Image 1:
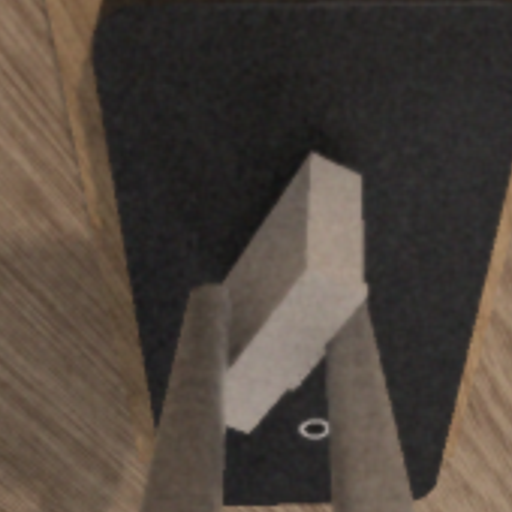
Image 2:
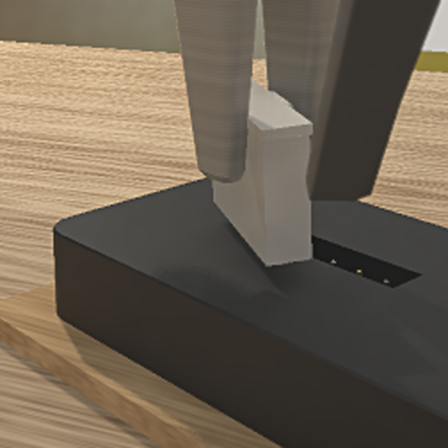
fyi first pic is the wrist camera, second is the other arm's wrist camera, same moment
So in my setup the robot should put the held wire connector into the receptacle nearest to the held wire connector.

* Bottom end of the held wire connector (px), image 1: (284, 237)
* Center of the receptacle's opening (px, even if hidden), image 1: (323, 282)
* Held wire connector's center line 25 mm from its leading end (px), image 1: (275, 354)
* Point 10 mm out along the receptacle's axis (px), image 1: (326, 324)
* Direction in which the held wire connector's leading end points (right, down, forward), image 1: [0.06, -0.73, 0.68]
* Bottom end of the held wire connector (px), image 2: (259, 229)
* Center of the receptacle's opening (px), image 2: (334, 254)
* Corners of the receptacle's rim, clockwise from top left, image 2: (253, 235), (283, 225), (423, 274), (393, 288)
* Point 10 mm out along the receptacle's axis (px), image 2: (336, 204)
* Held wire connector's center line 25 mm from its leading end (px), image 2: (254, 106)
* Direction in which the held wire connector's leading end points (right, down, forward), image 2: [0.08, 0.94, 0.33]
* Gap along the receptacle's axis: 3.0 mm
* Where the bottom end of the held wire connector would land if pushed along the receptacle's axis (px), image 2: (258, 243)
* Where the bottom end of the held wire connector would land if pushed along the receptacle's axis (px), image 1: (283, 224)
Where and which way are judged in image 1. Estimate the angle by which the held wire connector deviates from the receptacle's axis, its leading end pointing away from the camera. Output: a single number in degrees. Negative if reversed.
1
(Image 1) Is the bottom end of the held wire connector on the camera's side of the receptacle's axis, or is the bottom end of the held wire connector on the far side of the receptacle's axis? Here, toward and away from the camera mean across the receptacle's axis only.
Camera's side
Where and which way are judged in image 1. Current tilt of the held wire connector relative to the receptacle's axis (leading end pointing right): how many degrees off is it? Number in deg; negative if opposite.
4
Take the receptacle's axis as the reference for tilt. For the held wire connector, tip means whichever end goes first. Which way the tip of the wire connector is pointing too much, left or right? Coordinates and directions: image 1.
It points too much to the right.
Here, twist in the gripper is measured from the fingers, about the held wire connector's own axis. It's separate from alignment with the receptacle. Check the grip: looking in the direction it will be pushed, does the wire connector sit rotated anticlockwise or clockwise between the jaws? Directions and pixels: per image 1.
It sits rotated clockwise between the jaws.
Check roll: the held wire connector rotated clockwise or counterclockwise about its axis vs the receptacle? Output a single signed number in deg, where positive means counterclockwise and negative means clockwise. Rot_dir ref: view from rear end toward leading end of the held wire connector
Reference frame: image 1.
-28
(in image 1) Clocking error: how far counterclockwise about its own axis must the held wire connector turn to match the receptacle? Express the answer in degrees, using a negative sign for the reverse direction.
28
